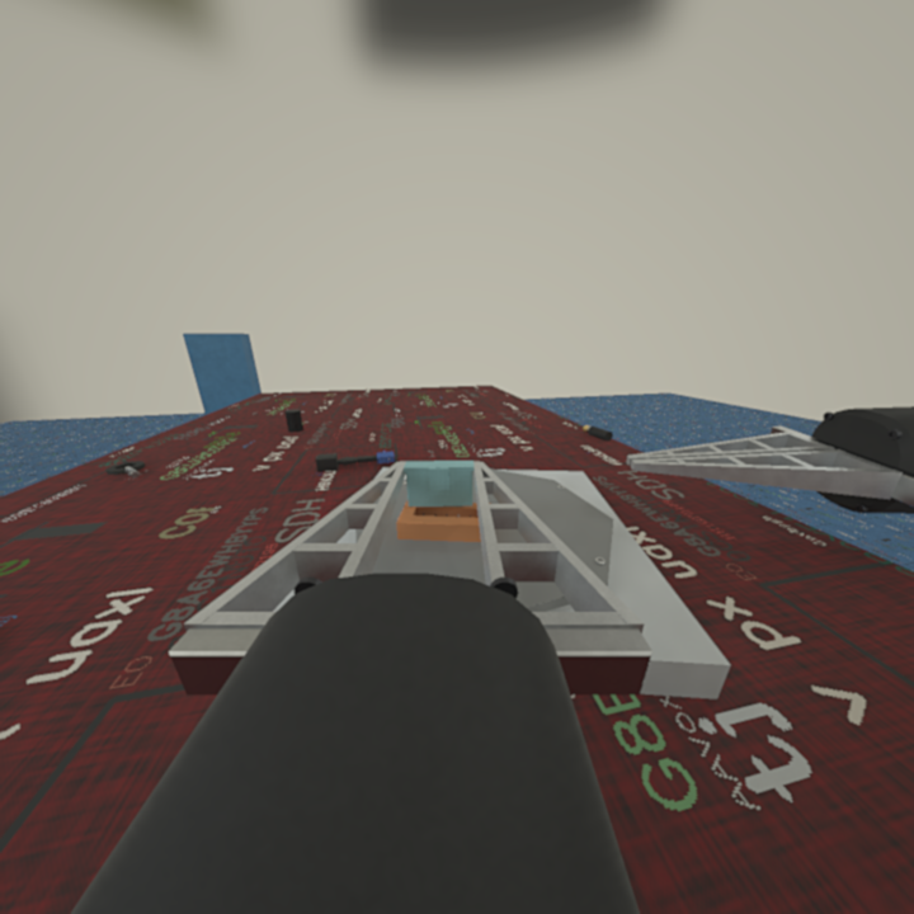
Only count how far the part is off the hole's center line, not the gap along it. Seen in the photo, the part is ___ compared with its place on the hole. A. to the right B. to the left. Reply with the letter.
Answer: B

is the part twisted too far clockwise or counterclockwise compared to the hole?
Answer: counterclockwise

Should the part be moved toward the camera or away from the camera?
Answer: toward the camera

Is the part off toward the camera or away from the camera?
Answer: away from the camera
